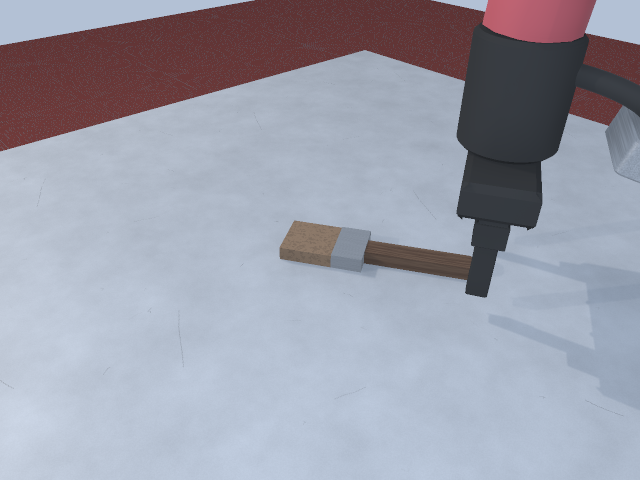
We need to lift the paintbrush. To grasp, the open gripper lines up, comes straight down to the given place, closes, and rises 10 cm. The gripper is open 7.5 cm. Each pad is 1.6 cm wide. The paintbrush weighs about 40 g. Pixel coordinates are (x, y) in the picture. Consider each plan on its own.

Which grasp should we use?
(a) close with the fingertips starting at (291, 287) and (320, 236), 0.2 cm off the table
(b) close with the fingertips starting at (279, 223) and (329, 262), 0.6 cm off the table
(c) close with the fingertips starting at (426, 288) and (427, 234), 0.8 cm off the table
(c)

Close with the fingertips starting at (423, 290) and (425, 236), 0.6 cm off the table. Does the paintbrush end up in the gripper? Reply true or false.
true

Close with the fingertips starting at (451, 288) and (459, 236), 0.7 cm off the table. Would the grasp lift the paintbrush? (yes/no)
yes

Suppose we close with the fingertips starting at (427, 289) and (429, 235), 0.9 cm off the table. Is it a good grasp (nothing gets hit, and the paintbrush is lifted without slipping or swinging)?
Yes

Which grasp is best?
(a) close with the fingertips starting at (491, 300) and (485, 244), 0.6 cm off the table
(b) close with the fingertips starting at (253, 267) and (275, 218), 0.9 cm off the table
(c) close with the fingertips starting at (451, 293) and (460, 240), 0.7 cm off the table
(c)
